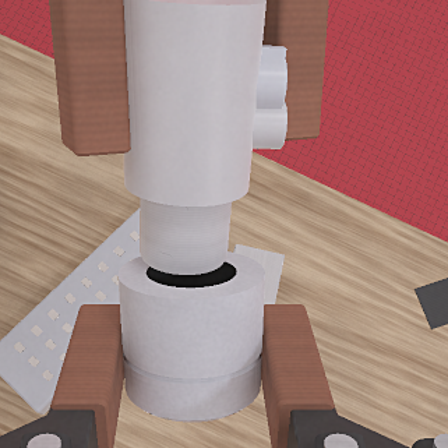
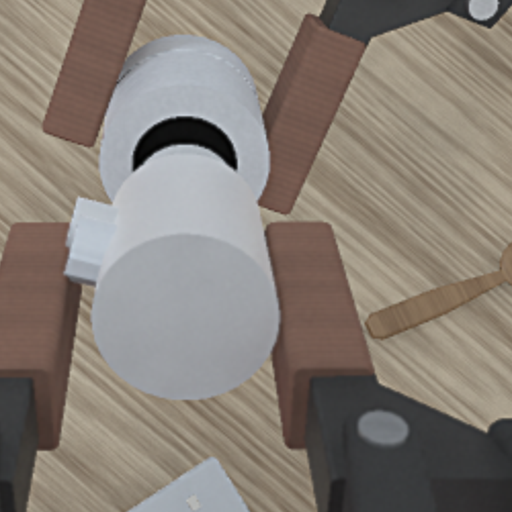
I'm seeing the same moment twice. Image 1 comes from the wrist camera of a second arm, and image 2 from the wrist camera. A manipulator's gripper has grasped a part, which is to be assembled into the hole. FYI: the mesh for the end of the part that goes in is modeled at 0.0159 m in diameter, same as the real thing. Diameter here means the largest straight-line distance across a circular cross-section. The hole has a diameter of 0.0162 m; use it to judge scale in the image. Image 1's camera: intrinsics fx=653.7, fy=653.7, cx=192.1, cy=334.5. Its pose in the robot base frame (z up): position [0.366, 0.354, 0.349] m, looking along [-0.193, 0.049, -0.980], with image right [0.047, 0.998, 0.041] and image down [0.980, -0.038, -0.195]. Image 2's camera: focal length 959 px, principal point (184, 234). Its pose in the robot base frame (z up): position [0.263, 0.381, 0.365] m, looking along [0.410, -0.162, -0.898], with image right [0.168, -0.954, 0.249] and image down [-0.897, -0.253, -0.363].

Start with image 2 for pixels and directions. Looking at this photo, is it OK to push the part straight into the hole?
Not yet. Swing the part's rear end 7° away from the camera, pivoting on its tip. Shift the part 3.9 mm towards the camera. Then push it straight in.
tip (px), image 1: (183, 256)
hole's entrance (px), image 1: (191, 271)
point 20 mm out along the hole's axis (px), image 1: (190, 156)
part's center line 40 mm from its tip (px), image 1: (193, 12)
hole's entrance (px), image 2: (184, 164)
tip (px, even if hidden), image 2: (184, 192)
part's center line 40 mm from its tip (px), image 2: (185, 311)
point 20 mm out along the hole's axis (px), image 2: (186, 229)
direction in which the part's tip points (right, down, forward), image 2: [0.00, -0.39, 0.92]
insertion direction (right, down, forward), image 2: [-0.01, -0.50, 0.87]
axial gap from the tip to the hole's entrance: 1.6 mm
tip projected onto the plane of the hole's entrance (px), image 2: (184, 187)
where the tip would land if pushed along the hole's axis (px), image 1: (183, 264)
